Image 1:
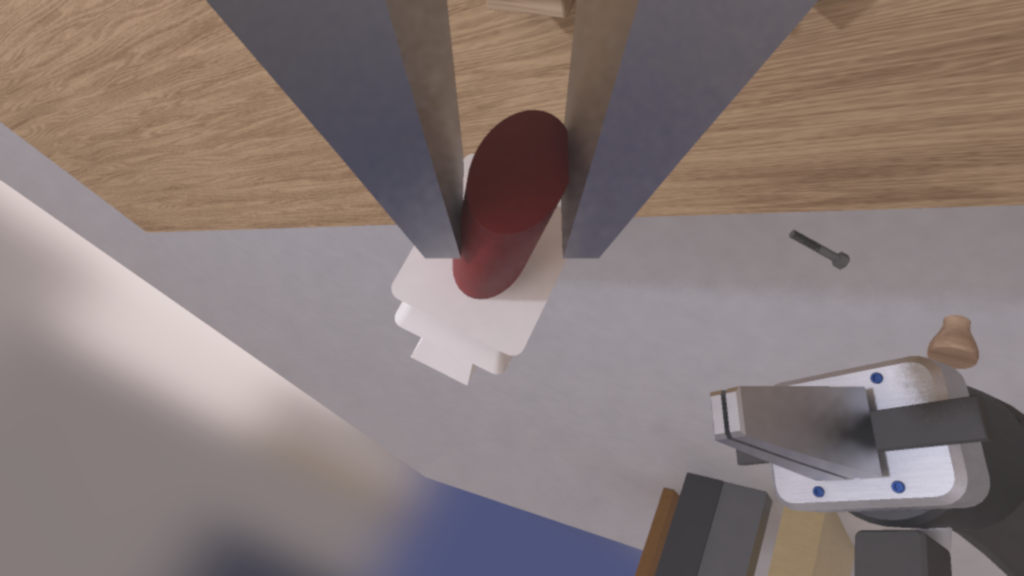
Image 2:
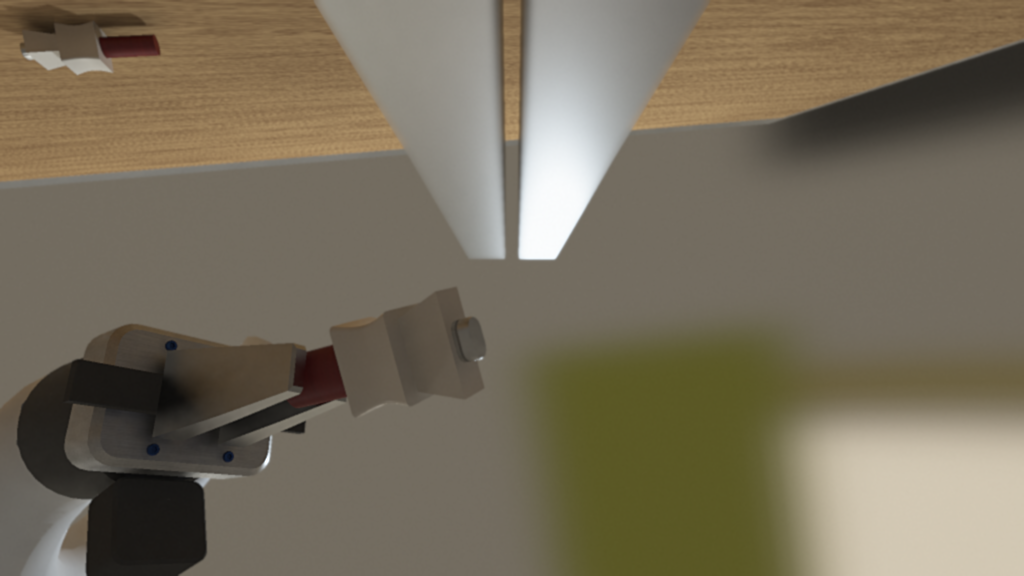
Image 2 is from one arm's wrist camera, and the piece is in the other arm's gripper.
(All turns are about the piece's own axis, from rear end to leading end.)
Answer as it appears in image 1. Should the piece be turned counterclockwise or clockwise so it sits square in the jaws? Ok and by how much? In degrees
26° counterclockwise

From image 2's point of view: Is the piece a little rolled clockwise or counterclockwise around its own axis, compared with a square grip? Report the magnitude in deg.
26° counterclockwise

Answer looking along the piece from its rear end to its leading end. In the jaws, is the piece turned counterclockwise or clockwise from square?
clockwise

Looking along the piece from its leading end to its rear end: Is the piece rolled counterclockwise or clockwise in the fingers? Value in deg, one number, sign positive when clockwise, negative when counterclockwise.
-26
